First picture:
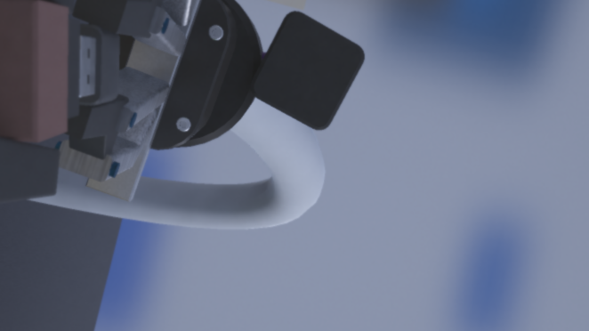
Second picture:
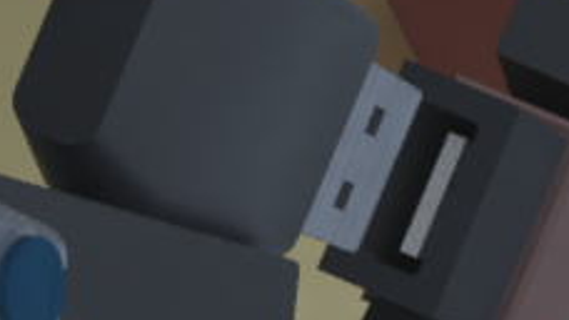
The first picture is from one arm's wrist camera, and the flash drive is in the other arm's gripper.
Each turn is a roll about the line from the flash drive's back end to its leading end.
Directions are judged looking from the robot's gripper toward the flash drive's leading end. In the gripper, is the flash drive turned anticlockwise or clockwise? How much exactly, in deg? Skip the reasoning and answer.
clockwise, 16°

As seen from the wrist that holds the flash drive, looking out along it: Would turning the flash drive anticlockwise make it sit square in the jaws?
yes

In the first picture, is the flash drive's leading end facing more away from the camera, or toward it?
toward

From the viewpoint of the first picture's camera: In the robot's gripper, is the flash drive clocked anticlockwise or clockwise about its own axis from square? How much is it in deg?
anticlockwise, 16°

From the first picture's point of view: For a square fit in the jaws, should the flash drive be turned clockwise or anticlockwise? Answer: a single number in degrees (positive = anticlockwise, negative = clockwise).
-16
